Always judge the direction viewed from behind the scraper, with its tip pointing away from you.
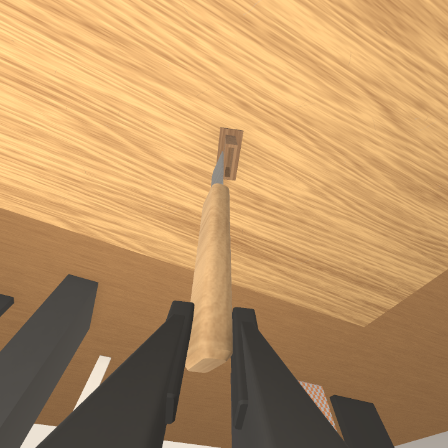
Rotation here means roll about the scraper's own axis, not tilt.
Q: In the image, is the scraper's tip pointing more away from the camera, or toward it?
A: away
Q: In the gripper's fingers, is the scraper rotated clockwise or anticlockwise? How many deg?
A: clockwise, 17 deg
